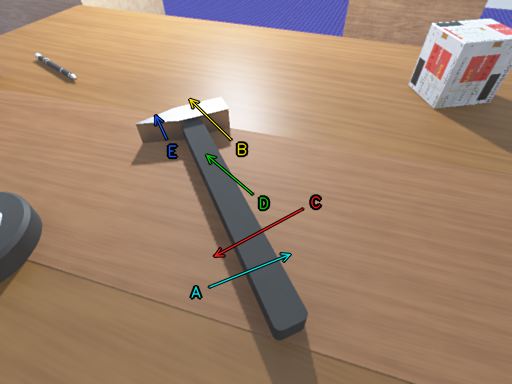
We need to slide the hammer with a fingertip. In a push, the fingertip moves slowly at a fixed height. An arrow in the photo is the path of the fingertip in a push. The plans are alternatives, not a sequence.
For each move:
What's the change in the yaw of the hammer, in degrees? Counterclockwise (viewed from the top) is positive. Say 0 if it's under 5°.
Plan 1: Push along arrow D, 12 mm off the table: -15
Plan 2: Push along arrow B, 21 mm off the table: 38
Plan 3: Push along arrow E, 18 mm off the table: -25
